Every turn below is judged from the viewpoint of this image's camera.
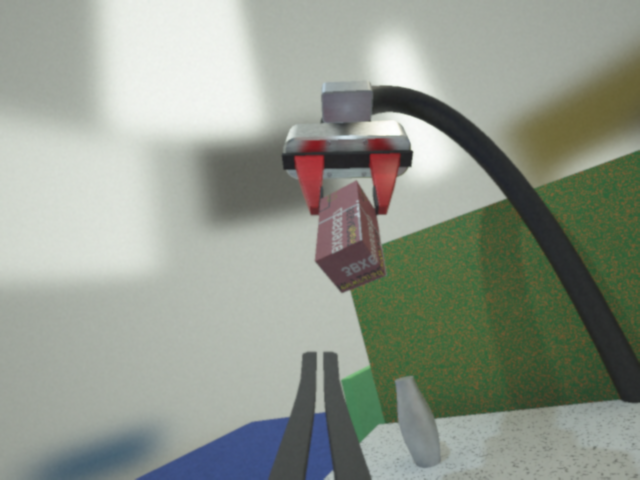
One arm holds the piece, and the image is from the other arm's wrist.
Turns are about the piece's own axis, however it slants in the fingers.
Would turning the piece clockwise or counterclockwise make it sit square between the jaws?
Clockwise

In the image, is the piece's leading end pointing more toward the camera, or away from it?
Toward
